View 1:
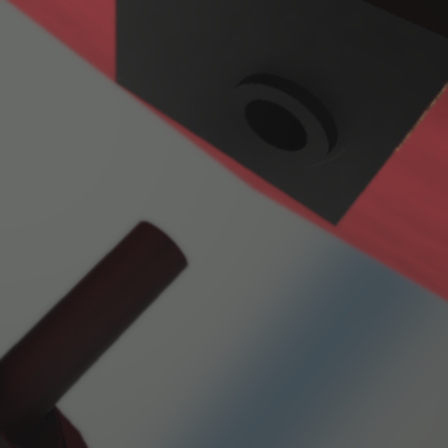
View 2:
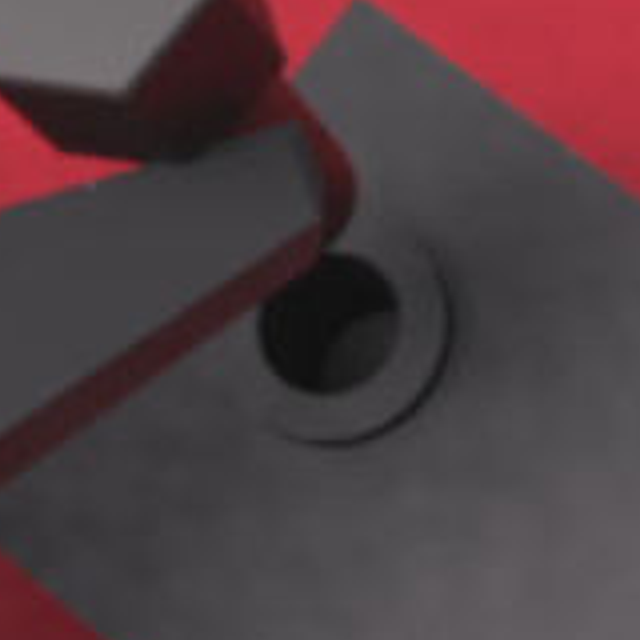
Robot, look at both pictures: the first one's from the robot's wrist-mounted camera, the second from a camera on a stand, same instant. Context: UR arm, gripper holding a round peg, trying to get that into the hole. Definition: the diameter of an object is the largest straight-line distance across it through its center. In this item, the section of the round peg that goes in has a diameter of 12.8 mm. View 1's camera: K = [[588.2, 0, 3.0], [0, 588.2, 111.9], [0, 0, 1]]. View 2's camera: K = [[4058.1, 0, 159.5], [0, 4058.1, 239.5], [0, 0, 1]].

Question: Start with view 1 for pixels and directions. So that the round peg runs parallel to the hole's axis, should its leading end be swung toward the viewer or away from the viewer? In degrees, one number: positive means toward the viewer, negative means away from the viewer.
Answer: -1.7
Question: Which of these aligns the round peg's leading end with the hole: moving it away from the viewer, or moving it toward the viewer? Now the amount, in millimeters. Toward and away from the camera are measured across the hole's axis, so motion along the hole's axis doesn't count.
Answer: Toward, 6 mm
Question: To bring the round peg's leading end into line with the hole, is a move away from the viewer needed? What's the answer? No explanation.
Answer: No
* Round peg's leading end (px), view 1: (162, 244)
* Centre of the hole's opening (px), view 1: (274, 125)
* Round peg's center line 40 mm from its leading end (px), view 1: (20, 388)
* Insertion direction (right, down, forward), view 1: [0.71, -0.63, 0.30]
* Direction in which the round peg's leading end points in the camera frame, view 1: [0.74, -0.62, 0.26]
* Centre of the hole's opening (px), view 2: (328, 323)
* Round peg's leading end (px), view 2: (285, 194)
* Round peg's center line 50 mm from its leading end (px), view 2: (142, 34)
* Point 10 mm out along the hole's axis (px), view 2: (301, 299)
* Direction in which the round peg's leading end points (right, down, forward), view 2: [0.25, 0.23, 0.94]
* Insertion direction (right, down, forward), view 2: [0.29, 0.24, 0.93]
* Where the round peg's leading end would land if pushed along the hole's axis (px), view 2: (381, 285)
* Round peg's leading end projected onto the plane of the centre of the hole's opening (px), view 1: (261, 135)
